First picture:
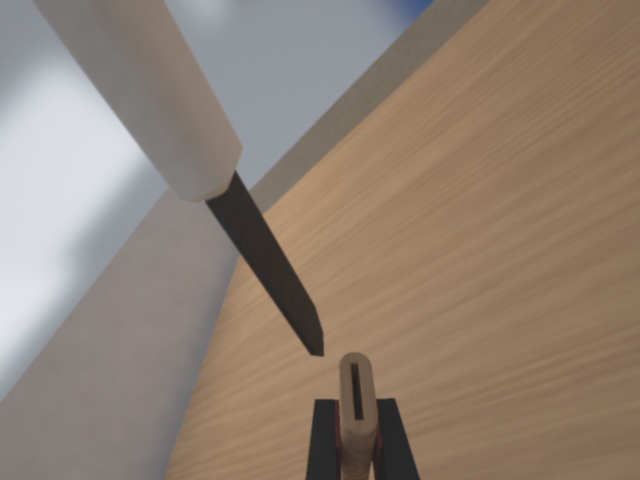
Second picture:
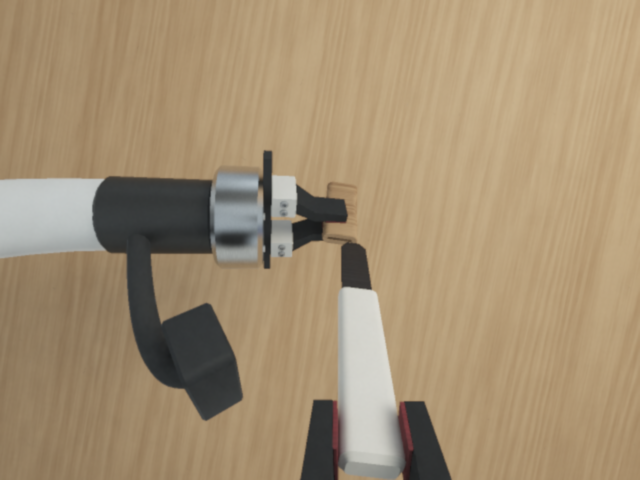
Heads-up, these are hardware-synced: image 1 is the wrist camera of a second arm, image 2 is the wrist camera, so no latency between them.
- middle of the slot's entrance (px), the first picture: (356, 389)
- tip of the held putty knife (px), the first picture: (322, 344)
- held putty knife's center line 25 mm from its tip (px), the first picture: (289, 291)
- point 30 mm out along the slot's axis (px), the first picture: (361, 326)
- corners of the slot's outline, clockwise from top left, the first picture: (350, 362), (358, 362), (364, 419), (355, 419)
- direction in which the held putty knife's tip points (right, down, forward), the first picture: [0.35, 0.74, 0.58]
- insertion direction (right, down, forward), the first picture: [0.03, 0.80, 0.60]
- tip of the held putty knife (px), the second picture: (352, 243)
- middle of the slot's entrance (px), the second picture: (339, 239)
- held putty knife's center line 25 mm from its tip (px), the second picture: (354, 261)
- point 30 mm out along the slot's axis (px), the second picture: (338, 271)
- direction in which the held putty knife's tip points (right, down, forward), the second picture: [0.05, -0.46, 0.89]
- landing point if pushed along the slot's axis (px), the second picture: (352, 231)
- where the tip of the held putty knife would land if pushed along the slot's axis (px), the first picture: (323, 365)
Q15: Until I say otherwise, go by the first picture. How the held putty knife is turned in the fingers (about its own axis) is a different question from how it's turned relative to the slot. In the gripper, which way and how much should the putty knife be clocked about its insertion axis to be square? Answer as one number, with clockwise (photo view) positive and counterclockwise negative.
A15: -9.1°
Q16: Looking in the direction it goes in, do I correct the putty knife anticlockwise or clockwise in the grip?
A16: anticlockwise
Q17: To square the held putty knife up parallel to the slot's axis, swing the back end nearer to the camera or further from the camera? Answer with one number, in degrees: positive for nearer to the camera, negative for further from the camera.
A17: -2.2
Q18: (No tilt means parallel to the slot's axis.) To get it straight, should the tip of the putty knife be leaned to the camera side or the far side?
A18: Lean it 2.2° to the camera side.
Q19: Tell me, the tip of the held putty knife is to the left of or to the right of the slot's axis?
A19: left
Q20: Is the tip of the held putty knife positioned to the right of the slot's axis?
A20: no
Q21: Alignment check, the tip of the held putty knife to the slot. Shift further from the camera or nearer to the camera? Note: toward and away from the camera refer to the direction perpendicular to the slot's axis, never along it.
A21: nearer
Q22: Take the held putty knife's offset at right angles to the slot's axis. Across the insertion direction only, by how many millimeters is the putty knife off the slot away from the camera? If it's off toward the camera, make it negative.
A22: +7.7 mm
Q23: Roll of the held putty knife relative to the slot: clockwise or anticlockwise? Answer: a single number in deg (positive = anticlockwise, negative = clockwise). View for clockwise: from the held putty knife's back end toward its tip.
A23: 1.4
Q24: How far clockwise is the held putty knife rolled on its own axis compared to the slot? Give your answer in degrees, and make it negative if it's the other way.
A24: -1.4
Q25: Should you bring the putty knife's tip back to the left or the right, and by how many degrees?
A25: The left, 19.0°
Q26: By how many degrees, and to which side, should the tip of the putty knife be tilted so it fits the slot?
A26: 19.0° to the left
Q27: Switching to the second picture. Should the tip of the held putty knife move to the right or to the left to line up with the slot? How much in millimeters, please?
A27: 9.7 mm left
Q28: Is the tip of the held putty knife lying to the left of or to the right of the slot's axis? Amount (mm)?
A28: 9.7 mm right
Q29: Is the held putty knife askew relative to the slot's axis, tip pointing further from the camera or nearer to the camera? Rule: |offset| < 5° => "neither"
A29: further
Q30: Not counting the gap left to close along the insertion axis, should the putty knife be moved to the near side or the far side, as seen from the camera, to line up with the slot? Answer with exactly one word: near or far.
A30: far
